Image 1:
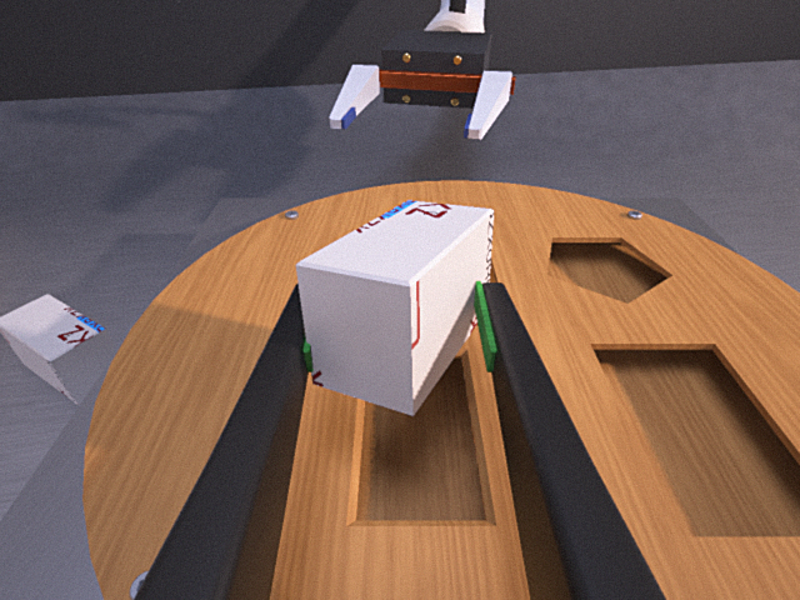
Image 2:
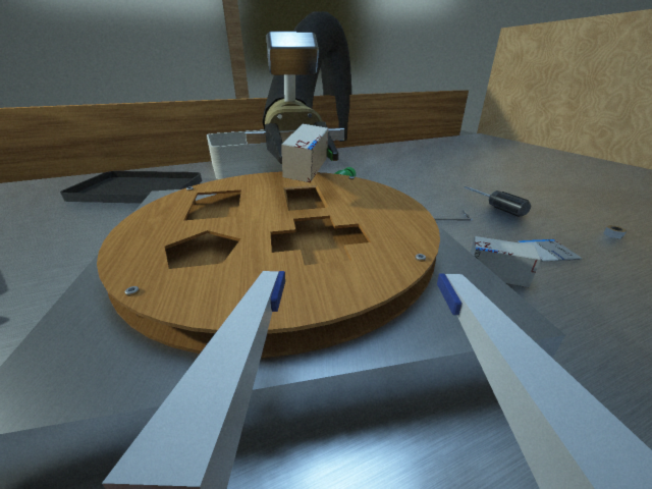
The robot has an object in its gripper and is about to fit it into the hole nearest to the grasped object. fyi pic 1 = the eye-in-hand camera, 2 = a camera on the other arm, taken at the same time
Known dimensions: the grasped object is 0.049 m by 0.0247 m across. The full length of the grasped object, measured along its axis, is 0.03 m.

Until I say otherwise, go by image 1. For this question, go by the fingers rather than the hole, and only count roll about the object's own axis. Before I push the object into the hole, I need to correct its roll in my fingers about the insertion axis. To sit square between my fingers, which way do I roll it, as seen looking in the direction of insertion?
Counterclockwise
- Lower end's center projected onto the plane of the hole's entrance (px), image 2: [307, 197]
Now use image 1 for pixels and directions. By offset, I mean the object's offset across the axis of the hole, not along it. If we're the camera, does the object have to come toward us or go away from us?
toward us
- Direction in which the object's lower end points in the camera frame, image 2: [-0.06, 0.76, 0.65]
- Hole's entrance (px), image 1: [417, 421]
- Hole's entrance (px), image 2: [304, 196]
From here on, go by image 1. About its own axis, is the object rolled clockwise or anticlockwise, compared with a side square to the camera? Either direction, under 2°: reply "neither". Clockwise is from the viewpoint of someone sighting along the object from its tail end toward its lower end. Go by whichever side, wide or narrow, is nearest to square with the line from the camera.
Clockwise
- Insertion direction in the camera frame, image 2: [0.01, 0.86, 0.50]
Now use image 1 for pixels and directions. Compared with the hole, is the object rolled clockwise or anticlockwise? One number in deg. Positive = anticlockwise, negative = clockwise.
-27
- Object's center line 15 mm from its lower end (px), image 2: [306, 152]
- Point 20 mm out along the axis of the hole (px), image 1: [419, 373]
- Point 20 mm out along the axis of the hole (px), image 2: [303, 176]
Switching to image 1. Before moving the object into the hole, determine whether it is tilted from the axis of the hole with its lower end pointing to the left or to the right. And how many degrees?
Right, 2°
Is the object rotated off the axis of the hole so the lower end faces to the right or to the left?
Right
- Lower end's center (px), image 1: [410, 344]
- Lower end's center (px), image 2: [305, 168]
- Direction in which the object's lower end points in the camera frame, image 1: [0.03, 0.89, 0.45]
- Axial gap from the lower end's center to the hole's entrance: 28.1 mm
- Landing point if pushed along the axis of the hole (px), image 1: [409, 414]
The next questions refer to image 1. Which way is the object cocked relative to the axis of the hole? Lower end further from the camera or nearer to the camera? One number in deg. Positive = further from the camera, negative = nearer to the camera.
-11
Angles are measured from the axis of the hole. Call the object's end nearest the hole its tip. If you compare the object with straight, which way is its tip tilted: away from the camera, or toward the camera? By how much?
Toward the camera, 11 degrees
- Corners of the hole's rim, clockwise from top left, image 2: [285, 188], [315, 186], [326, 206], [290, 209]
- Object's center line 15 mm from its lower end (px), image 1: [409, 291]
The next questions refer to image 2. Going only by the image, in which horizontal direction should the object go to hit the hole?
Leftward
